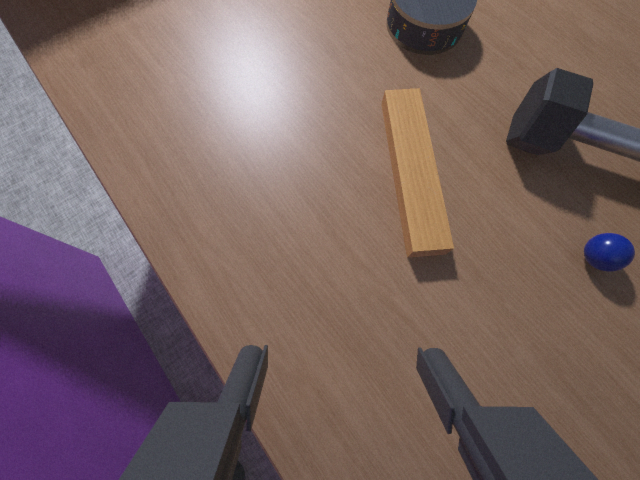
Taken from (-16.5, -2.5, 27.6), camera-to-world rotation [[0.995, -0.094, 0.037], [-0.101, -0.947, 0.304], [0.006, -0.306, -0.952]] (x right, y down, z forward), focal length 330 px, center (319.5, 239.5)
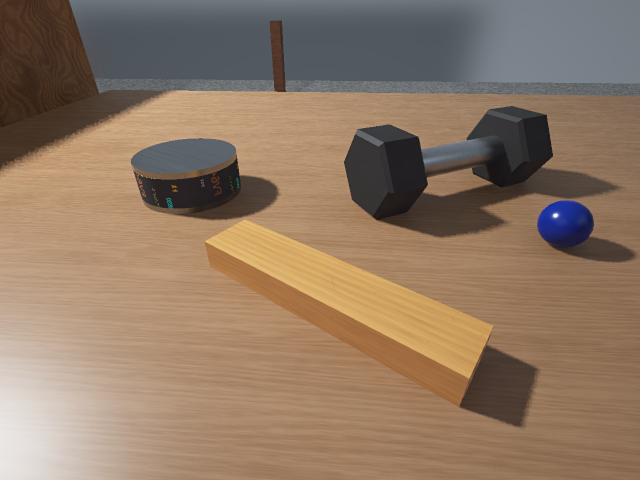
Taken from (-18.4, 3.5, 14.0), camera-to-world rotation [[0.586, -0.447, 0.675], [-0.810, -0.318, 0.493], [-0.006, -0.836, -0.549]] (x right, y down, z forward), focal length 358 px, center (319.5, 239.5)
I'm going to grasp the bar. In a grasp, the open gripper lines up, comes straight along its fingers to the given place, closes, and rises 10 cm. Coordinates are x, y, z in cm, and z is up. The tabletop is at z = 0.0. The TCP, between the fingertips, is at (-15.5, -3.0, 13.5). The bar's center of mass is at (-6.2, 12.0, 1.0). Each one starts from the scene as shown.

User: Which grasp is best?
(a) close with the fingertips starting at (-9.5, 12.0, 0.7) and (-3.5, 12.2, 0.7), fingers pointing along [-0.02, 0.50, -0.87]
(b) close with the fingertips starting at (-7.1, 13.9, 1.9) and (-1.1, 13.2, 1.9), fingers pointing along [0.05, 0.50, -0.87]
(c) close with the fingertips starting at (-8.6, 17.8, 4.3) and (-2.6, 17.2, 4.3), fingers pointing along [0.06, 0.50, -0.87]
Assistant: (a)

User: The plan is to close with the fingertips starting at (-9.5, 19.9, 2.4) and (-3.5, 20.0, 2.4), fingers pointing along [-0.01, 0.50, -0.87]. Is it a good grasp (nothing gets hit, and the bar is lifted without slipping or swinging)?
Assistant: No.

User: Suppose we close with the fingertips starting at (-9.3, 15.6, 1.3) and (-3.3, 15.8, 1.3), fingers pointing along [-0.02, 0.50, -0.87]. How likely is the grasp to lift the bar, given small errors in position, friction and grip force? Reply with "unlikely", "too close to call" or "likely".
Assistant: likely

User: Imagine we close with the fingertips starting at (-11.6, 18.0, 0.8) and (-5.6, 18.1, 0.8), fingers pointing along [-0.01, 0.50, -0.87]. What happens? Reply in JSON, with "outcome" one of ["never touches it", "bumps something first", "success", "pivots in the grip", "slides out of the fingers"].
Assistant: {"outcome": "bumps something first"}

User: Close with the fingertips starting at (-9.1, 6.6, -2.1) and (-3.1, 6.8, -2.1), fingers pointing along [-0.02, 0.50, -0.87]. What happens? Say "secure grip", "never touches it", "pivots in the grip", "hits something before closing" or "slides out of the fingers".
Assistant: hits something before closing
